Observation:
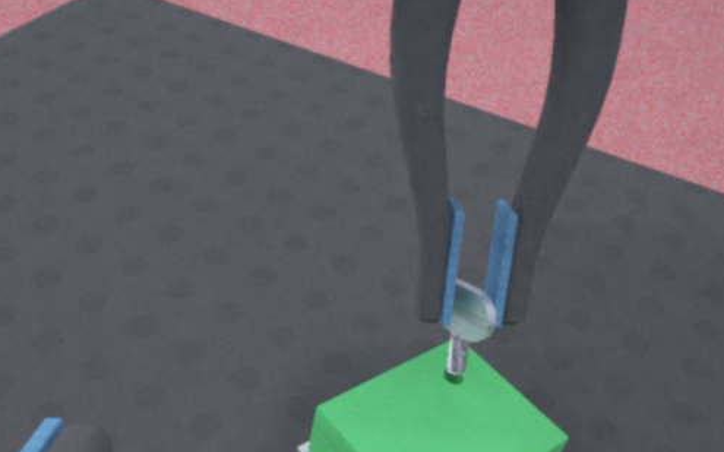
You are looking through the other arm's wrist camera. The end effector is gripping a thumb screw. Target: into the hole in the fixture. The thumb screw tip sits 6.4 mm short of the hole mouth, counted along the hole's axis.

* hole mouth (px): (454, 376)
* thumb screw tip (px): (456, 370)
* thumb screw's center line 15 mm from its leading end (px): (463, 318)
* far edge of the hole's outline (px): (456, 369)
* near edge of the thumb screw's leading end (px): (454, 374)
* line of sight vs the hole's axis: 46°
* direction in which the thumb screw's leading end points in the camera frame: [-0.07, 0.92, 0.39]
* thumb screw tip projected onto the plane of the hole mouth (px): (450, 386)
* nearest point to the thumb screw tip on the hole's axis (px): (460, 359)
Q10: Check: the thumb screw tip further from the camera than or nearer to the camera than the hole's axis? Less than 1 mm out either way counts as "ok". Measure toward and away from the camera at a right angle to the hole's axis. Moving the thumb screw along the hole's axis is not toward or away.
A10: nearer
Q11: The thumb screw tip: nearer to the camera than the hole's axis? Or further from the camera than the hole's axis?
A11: nearer
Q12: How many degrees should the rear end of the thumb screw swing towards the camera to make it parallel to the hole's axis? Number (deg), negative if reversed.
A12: 14
